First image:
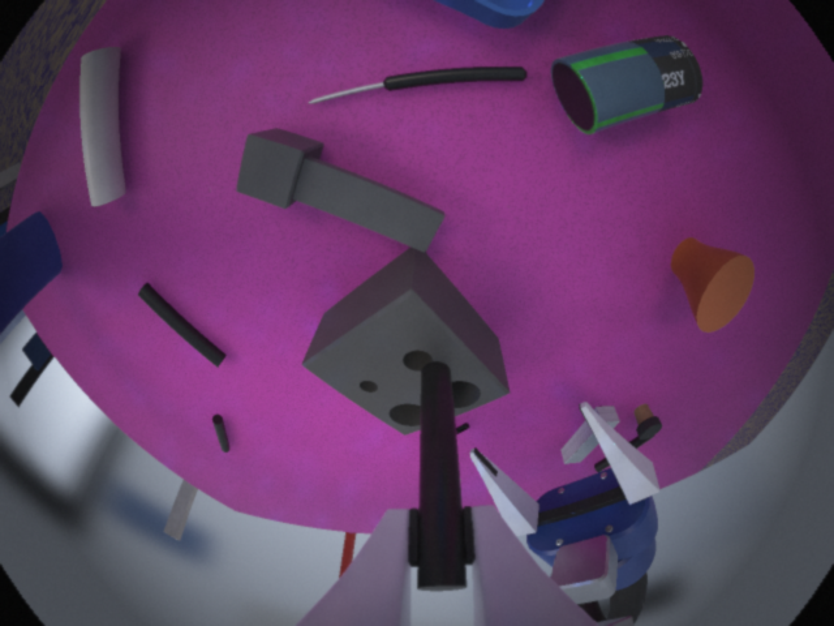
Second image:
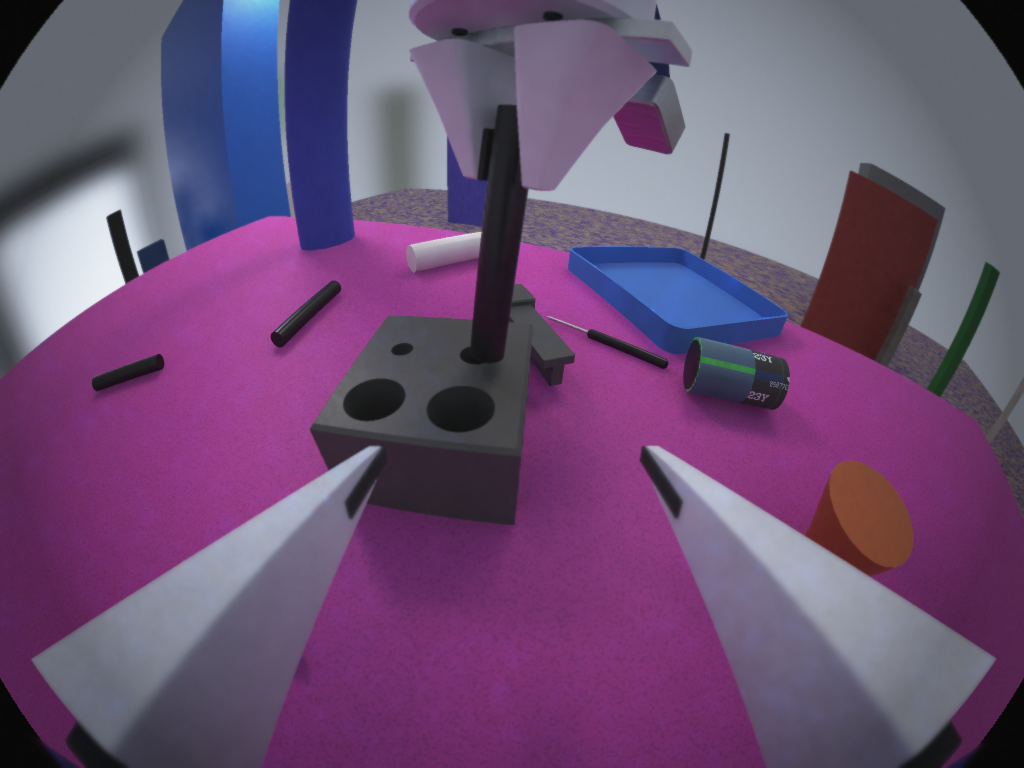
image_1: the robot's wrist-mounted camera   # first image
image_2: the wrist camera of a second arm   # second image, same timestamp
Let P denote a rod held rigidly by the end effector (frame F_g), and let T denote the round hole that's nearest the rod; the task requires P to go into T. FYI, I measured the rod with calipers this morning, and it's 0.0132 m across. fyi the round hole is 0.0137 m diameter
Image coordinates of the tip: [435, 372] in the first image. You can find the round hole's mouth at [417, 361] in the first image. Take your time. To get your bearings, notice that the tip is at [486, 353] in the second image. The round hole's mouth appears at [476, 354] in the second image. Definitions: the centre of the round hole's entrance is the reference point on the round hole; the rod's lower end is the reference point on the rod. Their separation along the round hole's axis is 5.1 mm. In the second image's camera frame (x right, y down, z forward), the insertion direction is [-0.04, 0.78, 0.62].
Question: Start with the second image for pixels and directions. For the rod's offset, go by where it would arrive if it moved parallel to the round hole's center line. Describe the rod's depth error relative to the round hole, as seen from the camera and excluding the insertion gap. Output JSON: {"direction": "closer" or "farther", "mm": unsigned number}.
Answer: {"direction": "closer", "mm": 7}
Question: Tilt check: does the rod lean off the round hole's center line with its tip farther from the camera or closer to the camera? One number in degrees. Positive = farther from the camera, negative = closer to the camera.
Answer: -2.9
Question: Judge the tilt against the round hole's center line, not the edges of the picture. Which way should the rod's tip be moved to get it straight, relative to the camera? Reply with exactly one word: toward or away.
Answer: away
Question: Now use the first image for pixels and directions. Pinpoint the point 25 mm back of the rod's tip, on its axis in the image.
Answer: [437, 417]
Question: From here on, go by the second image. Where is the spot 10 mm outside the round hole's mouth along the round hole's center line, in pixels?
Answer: [476, 333]
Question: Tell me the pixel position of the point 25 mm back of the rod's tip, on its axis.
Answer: [494, 292]
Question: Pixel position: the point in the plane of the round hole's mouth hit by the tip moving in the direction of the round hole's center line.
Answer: [487, 364]
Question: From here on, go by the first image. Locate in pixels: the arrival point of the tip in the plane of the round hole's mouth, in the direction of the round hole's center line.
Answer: [435, 364]
